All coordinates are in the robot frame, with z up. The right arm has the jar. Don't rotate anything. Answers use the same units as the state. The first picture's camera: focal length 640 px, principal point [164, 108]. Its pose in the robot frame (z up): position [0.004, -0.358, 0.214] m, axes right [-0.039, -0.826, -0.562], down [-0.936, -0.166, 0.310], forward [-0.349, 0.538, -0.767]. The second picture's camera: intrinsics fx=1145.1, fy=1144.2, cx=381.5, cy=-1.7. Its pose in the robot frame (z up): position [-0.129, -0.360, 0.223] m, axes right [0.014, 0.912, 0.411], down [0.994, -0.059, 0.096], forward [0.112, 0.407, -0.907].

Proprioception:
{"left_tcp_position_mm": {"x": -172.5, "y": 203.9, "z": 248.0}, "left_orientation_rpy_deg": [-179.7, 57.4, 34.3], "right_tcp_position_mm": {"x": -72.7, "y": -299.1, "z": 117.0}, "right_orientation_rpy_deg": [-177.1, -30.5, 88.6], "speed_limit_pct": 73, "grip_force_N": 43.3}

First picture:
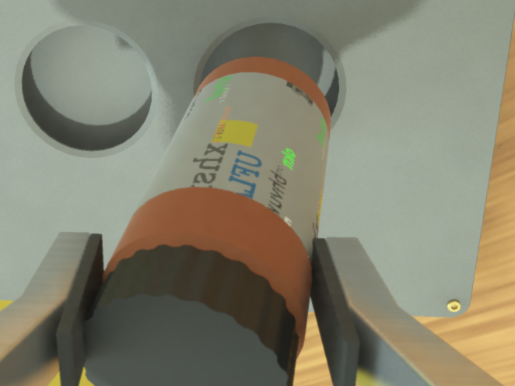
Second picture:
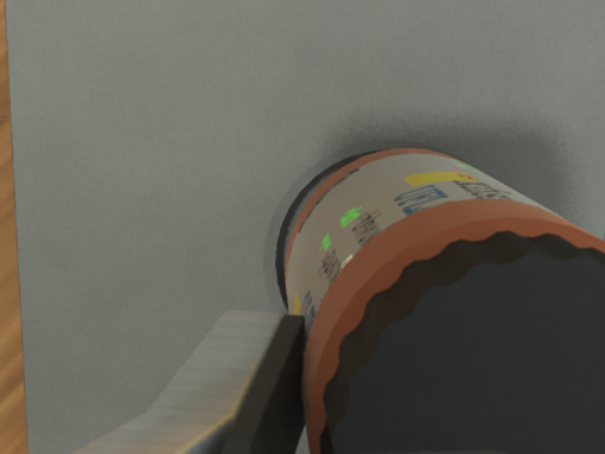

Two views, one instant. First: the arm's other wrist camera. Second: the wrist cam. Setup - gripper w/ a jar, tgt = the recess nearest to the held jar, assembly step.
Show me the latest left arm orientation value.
[-179.7, 57.4, 34.3]
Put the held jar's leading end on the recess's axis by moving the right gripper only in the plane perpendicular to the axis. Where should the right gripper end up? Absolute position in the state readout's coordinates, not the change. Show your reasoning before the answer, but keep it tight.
Now at {"x": -72.7, "y": -299.1, "z": 117.0}
Move by {"x": 3.9, "y": -2.3, "z": -1.2}
x: -72.7 + 3.9 = -68.8
y: -299.1 - 2.3 = -301.4
z: 117.0 - 1.2 = 115.8
=> {"x": -68.8, "y": -301.4, "z": 115.8}
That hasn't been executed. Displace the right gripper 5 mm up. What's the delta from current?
{"x": 0.0, "y": 0.0, "z": 5.0}
